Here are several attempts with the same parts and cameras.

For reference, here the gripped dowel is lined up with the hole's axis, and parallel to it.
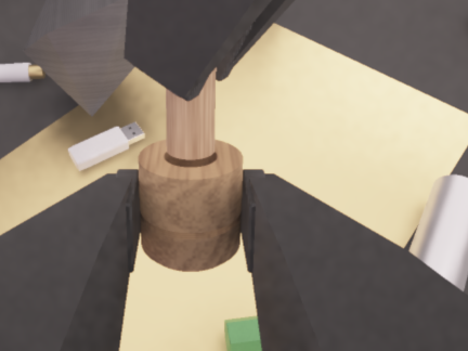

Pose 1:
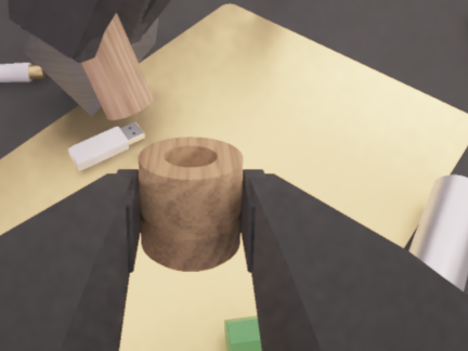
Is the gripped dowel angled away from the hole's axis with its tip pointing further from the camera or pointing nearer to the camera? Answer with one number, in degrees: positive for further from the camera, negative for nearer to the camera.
2
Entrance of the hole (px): [190, 156]
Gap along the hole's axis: 13 mm

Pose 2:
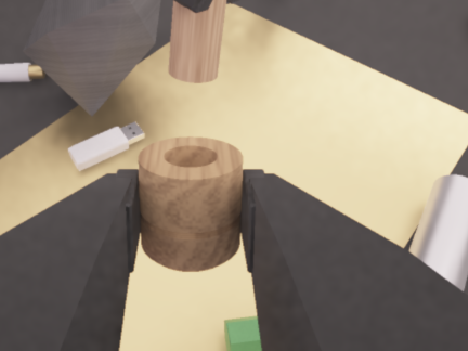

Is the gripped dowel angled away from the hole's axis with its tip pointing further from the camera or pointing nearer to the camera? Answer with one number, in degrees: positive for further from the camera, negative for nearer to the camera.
8
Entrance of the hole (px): [190, 156]
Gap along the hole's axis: 20 mm
